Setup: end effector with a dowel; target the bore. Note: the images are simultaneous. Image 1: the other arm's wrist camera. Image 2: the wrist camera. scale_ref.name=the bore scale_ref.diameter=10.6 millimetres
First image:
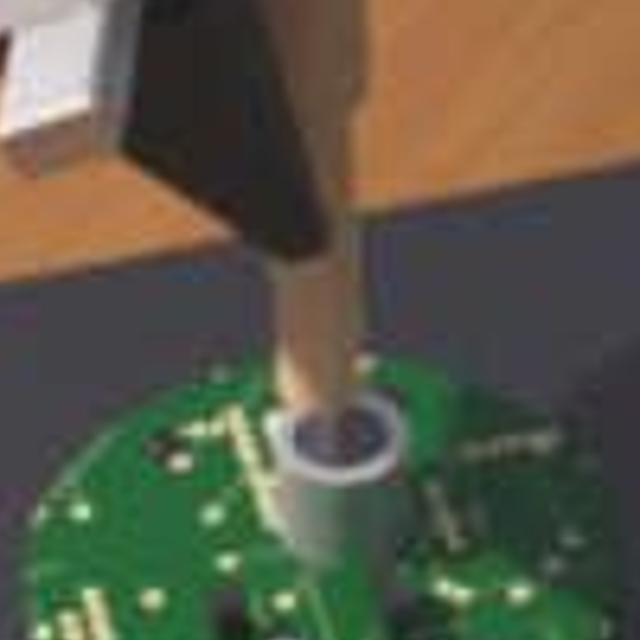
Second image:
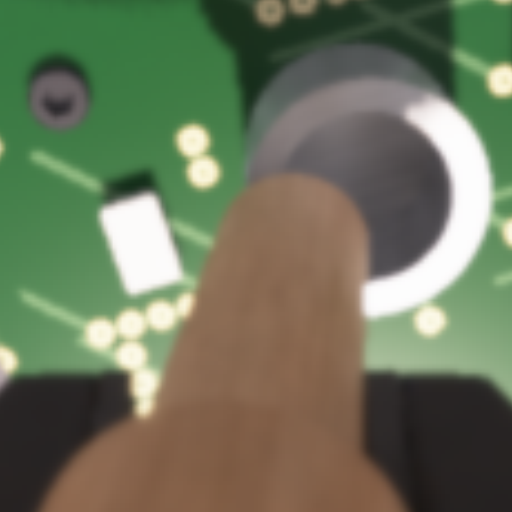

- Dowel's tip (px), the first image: (321, 389)
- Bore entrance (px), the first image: (341, 436)
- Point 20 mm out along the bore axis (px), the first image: (333, 289)
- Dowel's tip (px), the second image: (292, 247)
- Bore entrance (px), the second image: (366, 199)
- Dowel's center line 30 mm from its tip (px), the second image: (244, 484)
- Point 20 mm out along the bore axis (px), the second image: (402, 315)
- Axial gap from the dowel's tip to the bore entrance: 0.26 cm
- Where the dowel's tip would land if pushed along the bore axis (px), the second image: (291, 234)
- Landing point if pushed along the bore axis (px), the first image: (322, 407)
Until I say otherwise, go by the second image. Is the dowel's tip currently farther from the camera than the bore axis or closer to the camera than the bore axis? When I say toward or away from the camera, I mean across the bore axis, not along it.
Farther
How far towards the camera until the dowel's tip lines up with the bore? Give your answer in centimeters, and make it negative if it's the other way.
0.12
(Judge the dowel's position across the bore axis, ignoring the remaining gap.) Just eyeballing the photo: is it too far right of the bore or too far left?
It's too far left.
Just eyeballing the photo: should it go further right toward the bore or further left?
It should go further right.
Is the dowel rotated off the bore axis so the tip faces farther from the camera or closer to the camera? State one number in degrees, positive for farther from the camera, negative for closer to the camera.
1.1
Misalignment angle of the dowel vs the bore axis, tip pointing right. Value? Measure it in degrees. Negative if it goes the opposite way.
4.9
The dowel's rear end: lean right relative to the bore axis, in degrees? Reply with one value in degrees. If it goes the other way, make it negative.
-4.9
